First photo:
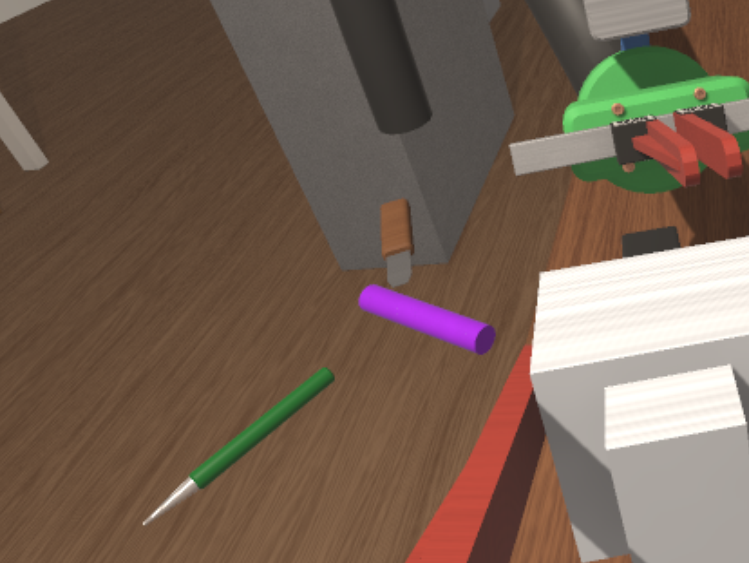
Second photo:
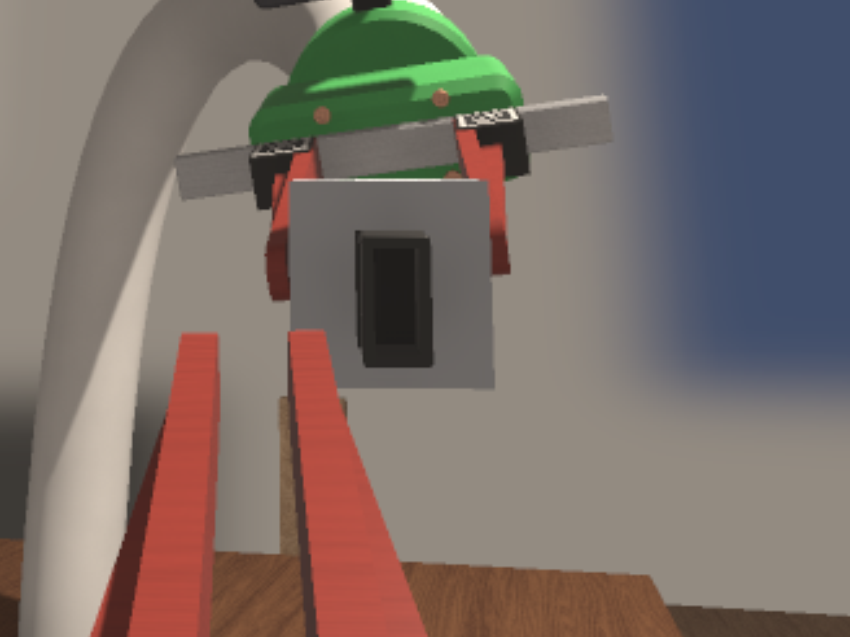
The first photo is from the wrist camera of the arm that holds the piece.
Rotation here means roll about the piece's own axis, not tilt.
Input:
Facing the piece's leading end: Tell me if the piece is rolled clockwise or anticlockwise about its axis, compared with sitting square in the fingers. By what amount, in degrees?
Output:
clockwise, 7°

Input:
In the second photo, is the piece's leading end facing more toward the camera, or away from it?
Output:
toward
